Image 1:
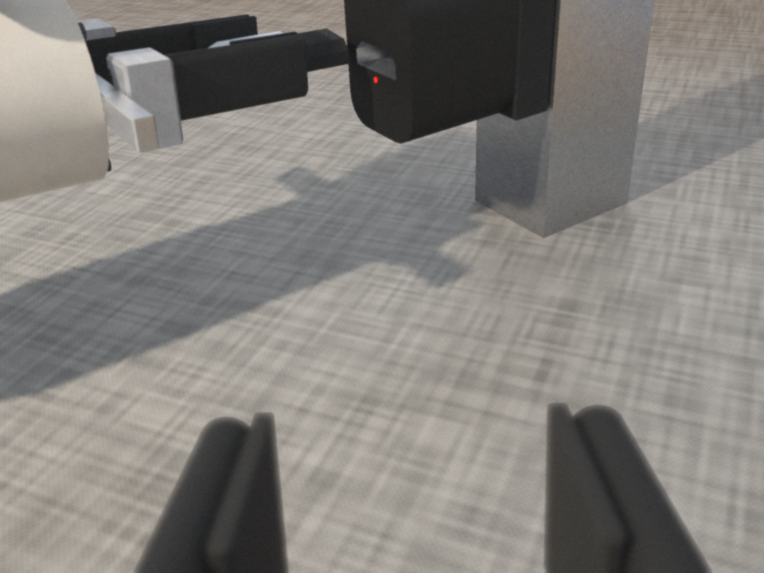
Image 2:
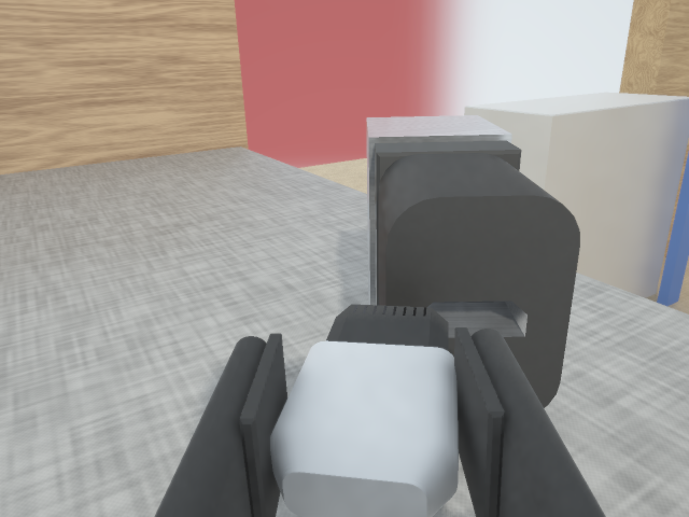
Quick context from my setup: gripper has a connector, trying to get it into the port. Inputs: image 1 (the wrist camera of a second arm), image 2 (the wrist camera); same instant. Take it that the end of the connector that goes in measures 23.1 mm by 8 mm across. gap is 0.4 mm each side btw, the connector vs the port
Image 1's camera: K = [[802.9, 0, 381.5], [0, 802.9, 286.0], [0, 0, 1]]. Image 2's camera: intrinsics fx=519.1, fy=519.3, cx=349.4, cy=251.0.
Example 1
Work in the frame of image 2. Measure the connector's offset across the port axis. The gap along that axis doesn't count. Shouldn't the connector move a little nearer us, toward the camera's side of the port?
No
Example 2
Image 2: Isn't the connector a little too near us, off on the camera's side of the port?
Yes
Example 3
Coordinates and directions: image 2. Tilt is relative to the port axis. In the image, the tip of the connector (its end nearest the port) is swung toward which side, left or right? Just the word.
right
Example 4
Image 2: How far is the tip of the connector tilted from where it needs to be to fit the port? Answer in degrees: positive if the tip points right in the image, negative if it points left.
+9.2°
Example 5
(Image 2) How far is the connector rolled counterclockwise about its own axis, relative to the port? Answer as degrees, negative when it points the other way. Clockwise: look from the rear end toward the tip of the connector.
1.2
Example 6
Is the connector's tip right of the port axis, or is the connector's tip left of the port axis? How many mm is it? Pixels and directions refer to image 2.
left, 16.3 mm
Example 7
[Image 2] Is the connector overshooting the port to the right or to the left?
left
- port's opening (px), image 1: (375, 59)
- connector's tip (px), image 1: (336, 44)
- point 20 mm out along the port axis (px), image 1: (324, 71)
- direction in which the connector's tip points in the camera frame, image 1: [0.91, -0.27, 0.32]
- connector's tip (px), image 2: (391, 322)
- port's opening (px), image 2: (471, 319)
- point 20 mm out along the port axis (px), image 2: (493, 373)
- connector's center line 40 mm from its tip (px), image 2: (360, 468)
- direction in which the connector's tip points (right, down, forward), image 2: [0.18, -0.37, 0.91]
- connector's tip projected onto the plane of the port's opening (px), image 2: (389, 311)
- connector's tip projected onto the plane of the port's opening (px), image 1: (347, 41)
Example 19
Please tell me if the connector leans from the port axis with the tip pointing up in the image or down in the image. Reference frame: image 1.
down
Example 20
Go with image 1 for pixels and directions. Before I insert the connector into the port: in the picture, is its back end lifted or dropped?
Lifted
